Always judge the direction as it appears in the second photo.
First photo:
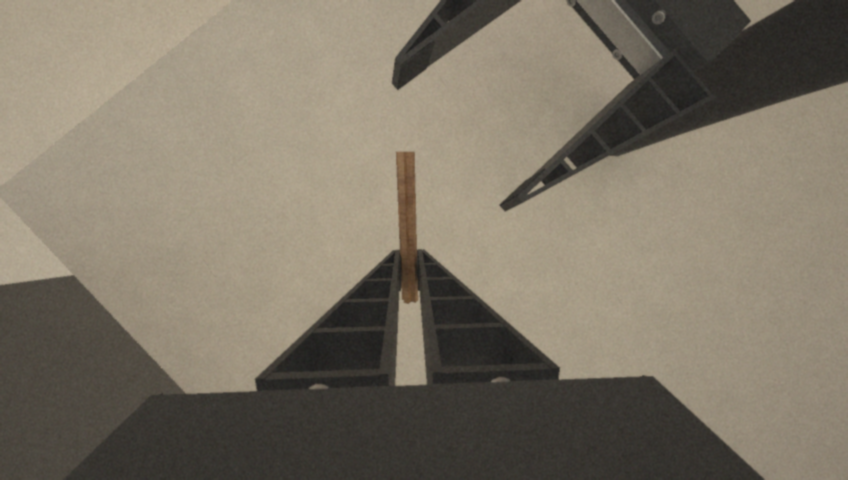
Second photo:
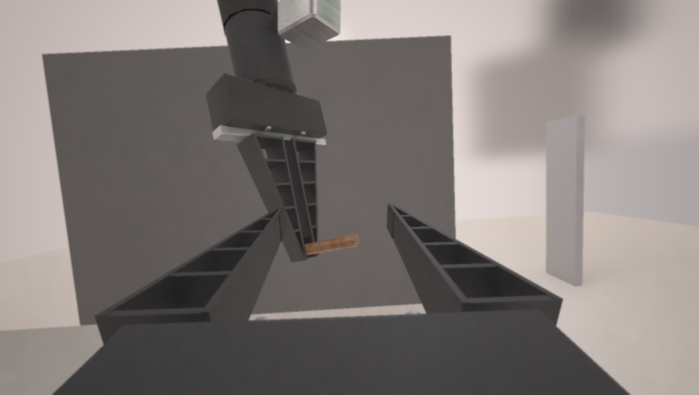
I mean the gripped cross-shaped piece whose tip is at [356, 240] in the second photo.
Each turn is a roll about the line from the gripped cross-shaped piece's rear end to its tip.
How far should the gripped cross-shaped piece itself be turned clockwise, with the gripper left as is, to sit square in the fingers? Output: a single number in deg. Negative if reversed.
-30
